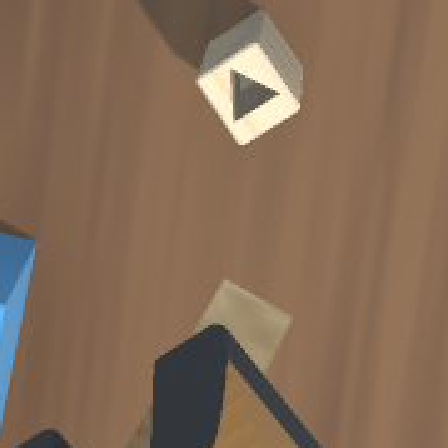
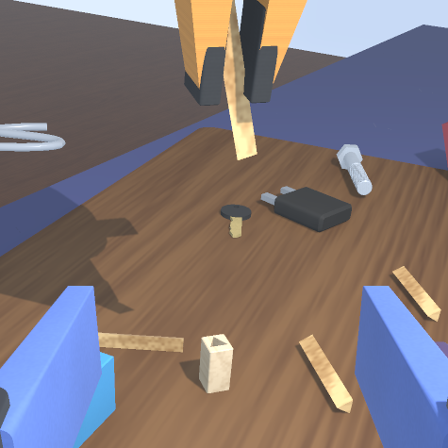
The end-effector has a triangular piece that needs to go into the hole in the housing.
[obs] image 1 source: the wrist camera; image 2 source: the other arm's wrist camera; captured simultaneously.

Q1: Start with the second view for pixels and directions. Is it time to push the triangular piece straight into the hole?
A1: Not yet. Swing the triangular piece's rear end 14 degrees right and 6 degrees away from the camera, pivoting on its tip. Move the triangular piece 4.4 mm left and 1.1 mm away from the camera. Then guide it straight in.

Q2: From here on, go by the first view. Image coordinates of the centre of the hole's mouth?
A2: (247, 94)

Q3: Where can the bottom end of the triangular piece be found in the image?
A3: (249, 314)

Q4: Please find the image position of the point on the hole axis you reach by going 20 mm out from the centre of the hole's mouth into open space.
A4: (240, 133)

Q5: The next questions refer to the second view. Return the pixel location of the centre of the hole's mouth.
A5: (217, 342)

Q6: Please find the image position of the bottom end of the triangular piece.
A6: (244, 155)

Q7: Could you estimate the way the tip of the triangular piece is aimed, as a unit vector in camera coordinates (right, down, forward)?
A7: [0.17, 0.76, 0.63]

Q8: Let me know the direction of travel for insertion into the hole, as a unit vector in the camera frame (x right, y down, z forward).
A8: [-0.08, 0.82, 0.56]

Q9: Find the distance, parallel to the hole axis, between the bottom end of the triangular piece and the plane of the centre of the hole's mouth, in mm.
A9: 82.6 mm

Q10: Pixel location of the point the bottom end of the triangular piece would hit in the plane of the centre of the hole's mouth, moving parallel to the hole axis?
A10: (227, 344)

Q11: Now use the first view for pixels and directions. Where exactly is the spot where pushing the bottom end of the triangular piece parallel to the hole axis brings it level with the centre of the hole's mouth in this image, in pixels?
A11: (278, 97)
